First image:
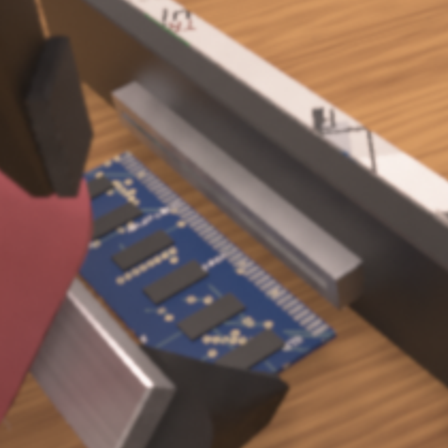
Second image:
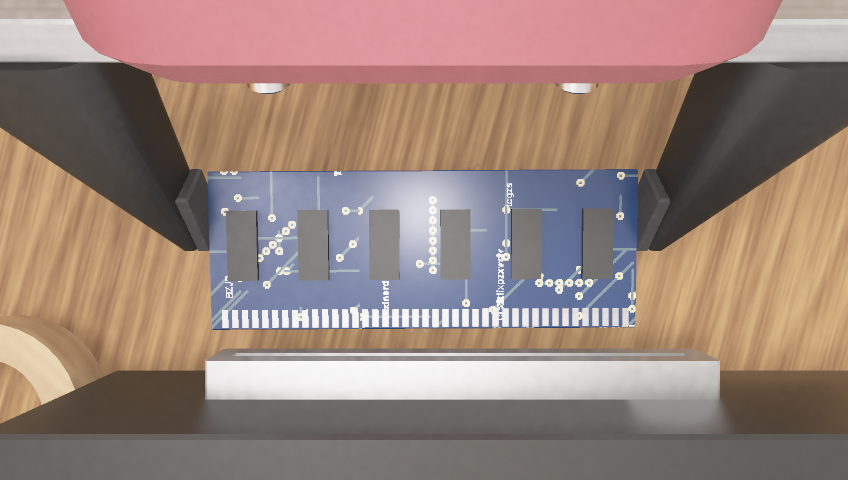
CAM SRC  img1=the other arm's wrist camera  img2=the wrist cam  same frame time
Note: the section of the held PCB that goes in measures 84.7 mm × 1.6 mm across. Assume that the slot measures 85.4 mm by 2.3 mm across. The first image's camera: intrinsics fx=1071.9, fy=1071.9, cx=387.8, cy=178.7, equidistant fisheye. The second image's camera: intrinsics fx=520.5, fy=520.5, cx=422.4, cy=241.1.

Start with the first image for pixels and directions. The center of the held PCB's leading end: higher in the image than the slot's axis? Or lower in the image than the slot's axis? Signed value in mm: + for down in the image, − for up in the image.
9.7
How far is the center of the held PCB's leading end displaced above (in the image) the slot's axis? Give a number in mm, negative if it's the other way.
-9.7
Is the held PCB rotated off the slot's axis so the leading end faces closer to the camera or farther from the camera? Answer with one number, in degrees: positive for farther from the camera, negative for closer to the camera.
2
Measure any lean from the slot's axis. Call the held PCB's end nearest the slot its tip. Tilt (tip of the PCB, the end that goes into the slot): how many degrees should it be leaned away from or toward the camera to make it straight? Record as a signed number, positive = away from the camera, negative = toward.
-2°
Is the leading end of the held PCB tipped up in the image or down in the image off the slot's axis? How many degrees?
down, 1 degree
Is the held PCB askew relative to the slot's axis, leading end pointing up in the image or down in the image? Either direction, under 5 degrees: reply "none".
none
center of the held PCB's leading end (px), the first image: (220, 234)
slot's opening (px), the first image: (211, 189)
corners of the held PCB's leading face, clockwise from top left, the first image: (131, 154), (330, 326), (331, 331), (133, 159)
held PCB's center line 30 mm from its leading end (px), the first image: (109, 296)
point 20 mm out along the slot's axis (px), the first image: (139, 231)
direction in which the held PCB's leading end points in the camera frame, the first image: [0.75, -0.44, 0.49]
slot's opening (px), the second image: (460, 354)
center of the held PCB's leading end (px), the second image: (423, 327)
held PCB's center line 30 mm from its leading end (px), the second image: (422, 178)
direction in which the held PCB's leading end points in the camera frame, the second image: [0.01, 1.00, 0.06]
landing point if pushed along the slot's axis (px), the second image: (423, 346)
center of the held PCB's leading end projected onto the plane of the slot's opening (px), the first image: (233, 226)
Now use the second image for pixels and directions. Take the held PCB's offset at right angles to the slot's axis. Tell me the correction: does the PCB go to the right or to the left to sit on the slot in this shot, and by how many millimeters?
To the right, 7.2 millimeters
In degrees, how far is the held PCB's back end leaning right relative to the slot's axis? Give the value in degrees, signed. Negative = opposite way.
0
